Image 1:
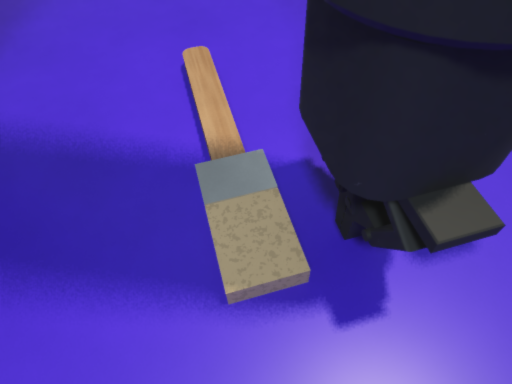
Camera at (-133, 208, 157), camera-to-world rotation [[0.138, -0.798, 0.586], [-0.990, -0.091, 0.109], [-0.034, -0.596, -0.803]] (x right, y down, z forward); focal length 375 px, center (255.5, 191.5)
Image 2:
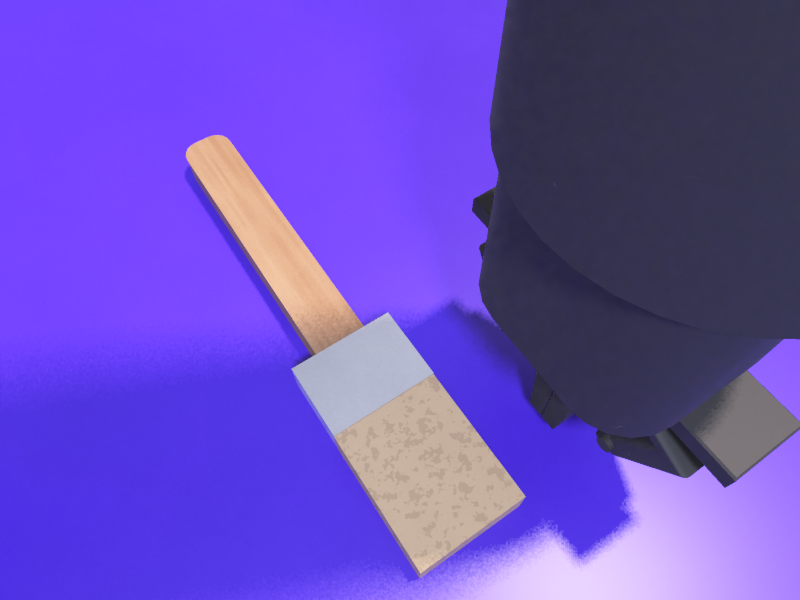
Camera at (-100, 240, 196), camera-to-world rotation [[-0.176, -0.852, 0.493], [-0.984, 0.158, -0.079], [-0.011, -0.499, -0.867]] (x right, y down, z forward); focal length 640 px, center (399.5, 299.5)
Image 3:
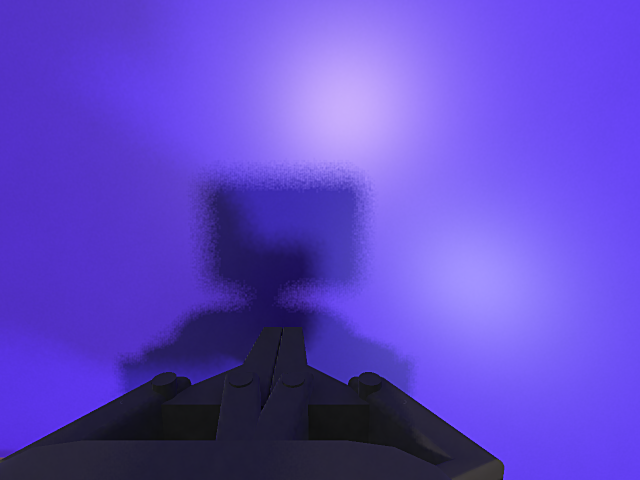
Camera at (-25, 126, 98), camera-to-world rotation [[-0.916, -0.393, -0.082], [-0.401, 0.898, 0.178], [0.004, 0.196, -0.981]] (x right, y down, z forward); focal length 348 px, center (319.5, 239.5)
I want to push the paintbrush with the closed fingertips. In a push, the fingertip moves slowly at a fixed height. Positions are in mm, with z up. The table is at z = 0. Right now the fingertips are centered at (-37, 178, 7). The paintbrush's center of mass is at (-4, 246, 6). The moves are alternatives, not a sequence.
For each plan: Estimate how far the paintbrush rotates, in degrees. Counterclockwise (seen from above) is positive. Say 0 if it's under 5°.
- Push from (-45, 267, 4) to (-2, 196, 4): 42
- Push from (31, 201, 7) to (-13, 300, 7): 46
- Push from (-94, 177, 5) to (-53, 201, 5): 0
